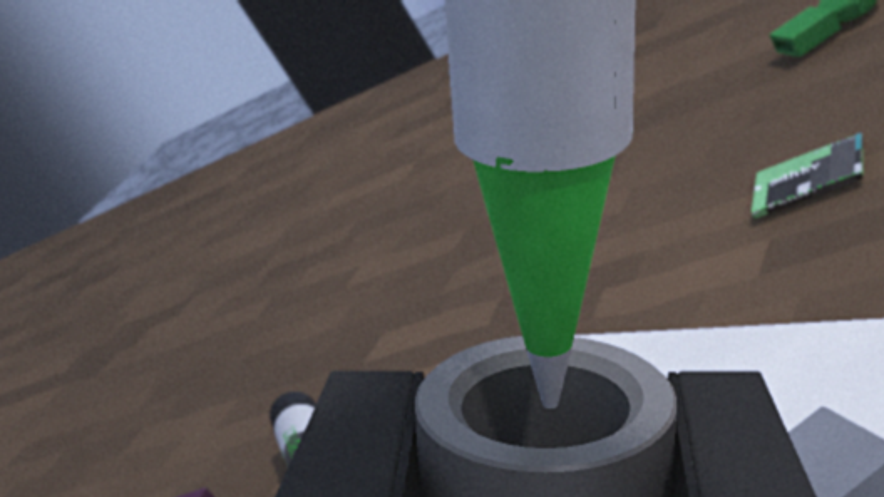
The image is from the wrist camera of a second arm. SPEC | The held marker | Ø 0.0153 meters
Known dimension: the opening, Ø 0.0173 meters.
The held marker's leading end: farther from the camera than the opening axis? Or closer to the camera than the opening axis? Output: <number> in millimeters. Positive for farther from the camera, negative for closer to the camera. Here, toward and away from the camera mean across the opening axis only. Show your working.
Leading end at [550, 404], opening at [545, 394]
Gap along the axis ≈ 0.2 mm
Pushed straight in, it lands at [550, 406]
Its miss has a component of 11.3 px closer to the camera
Scale that way ≈ 5.11 px/mm
Offset = 11.3 / 5.11 = 2.2 mm
Final answer: -2.2
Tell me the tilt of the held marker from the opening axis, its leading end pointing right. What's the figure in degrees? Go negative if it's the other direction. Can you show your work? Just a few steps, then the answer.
Leading end at [550, 404]
30 mm back along its center line: [542, 116]
If it were straight, that would be at [551, 108]
The difference has a component of 8.2 px left
At about 11.63 px/mm, that's 8.2 / 11.63 = 0.7 mm
Its rear end leans asin(0.7 / 30) = 1° that way, so its leading end points right
Final answer: 1
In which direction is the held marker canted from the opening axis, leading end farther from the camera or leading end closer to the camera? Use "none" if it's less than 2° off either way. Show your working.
If it were straight, the held marker would be seen about 59° from end-on
It's seen about 55° from end-on
Its rear end leans 59 - 55 = 4° closer to the camera, so its leading end points farther from the camera
Final answer: farther
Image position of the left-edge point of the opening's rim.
[461, 394]
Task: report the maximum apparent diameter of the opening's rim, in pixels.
169 px
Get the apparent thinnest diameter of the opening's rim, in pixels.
87 px
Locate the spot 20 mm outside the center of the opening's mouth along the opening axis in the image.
[545, 209]
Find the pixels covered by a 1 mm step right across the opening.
9.8
